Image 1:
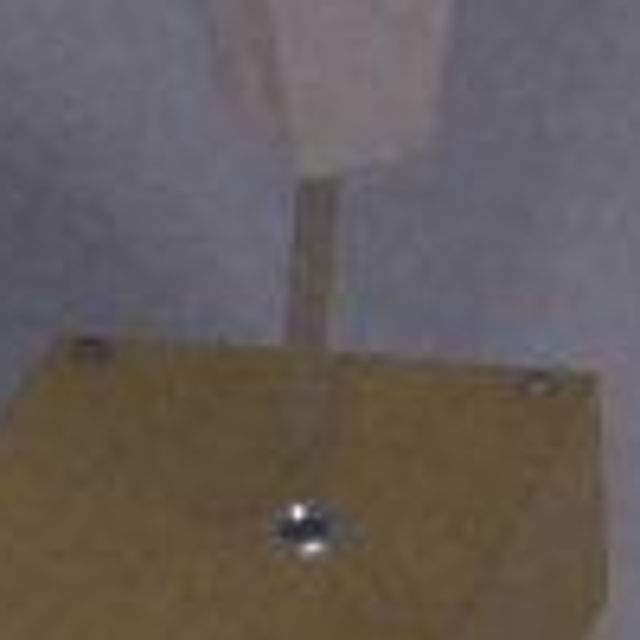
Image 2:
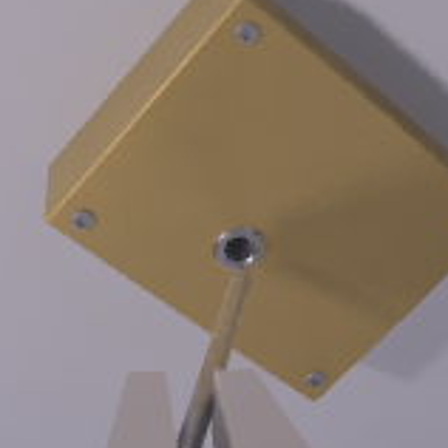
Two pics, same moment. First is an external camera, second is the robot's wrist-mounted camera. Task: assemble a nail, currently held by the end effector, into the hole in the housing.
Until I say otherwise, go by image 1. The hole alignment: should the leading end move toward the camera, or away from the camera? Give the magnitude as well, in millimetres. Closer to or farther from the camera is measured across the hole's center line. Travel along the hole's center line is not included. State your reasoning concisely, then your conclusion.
Image 1: leading end at (292, 467), hole at (303, 524)
Image 2: leading end at (246, 264), hole at (239, 251)
Let g be the gap along the axis, d the offset away from image 1's camera, and s the offset to the right in image 1
s ≈ -0.6 mm
In image 1 it looks 5.7 mm out along the axis: 0.89 g + 0.47 d = 5.7
In image 2 it looks 0.6 mm across the axis (right is positive): 0.8 d - 0.61 s = 0.6
Solving: g = 6.3 mm, d = 0.3 mm
Final answer: toward, 0.3 mm
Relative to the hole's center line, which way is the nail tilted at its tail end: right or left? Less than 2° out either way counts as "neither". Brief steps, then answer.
Leading end at (292, 467)
30 mm back along its center line: (314, 234)
If it were straight, that would be at (269, 189)
The difference has a component of 40.6 px right
At about 10.47 px/mm, that's 40.6 / 10.47 = 3.9 mm
Its tail end leans asin(3.9 / 30) = 7° that way, so its leading end points left
Final answer: right
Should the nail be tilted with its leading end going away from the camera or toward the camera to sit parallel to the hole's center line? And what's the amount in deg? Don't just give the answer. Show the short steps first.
If it were straight, the nail would be seen about 63° from end-on
It's seen about 48° from end-on
Its tail end leans 63 - 48 = 15° toward the camera, so its leading end points away from the camera
Final answer: toward, 15°
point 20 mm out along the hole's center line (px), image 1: (288, 343)
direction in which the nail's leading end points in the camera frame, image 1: [-0.14, 0.67, 0.73]
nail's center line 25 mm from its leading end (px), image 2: (223, 337)
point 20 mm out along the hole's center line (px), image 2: (253, 303)
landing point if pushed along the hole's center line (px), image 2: (241, 249)
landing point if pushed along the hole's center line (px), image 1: (297, 523)
